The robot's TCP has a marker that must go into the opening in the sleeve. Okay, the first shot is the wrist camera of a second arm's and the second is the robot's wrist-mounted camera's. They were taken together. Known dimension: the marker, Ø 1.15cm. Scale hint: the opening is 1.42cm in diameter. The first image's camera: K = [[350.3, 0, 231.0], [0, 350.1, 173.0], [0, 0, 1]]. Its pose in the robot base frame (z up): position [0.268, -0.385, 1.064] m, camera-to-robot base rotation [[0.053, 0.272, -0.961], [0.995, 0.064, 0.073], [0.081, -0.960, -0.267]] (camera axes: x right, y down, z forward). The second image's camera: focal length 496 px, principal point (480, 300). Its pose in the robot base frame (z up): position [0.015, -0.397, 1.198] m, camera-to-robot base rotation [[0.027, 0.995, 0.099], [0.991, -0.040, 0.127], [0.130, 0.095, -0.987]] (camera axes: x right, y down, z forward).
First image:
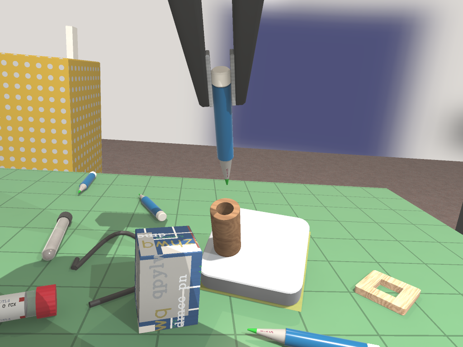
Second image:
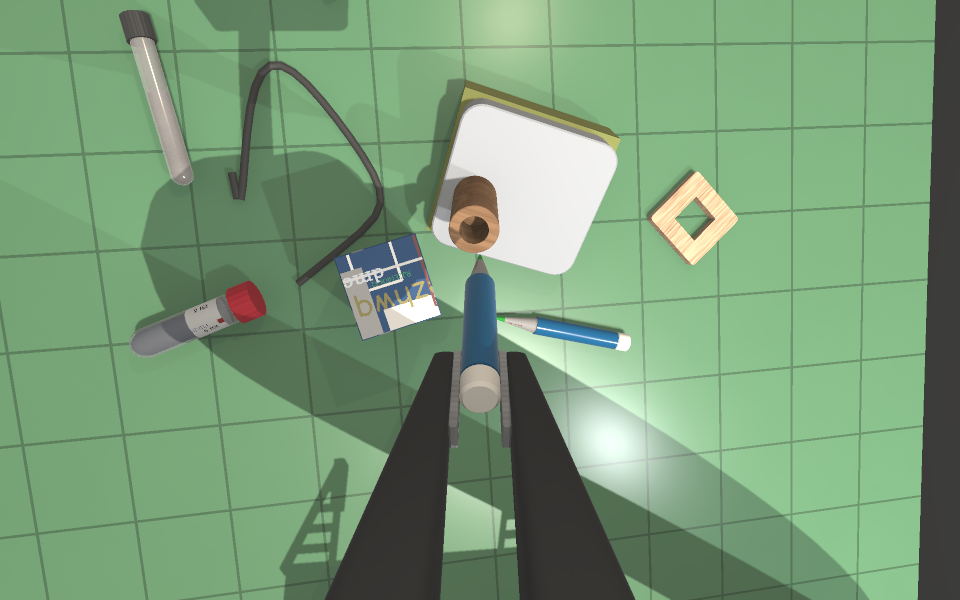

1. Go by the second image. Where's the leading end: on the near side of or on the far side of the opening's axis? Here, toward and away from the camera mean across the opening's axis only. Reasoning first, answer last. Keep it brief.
The second image: leading end at (479, 255), opening at (474, 230)
The first image: leading end at (227, 184), opening at (224, 208)
Let g be the gap along the axis, d the offset away from the second image's camera, and s the offset to the right in the second image
s ≈ 2.8 mm
In the second image it looks 10.9 mm out along the axis: 0.38 g + 0.92 d - 0.01 s = 10.9
In the first image it looks 17.7 mm out along the axis: 0.69 g - 0.72 d - 0.02 s = 17.7
Solving: g = 26.6 mm, d = 0.9 mm
Final answer: far side
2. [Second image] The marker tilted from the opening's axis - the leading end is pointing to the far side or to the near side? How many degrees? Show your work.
Leading end at (479, 255)
50 mm back along its center line: (479, 318)
If it were straight, that would be at (479, 318)
The difference has a component of 0.0 px to the far side
At about 2.45 px/mm, that's 0.0 / 2.45 = 0.0 mm
Its tail end leans asin(0.0 / 50) = 0° that way
Final answer: 0 degrees
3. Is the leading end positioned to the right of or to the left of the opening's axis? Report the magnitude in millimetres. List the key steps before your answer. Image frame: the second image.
Leading end at (479, 255), opening at (474, 230)
Gap along the axis ≈ 26.6 mm
Pushed straight in, it lands at (479, 231)
Its miss has a component of 5.9 px right
Scale that way ≈ 2.09 px/mm
Offset = 5.9 / 2.09 = 2.8 mm
Final answer: right, 2.8 mm
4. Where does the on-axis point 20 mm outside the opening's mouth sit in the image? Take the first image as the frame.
(223, 190)
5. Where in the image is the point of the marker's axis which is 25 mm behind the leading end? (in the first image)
(225, 158)
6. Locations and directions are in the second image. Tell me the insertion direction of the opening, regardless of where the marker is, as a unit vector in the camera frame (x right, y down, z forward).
[0.00, -0.51, 0.86]
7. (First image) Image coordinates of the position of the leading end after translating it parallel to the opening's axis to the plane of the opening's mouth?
(228, 209)
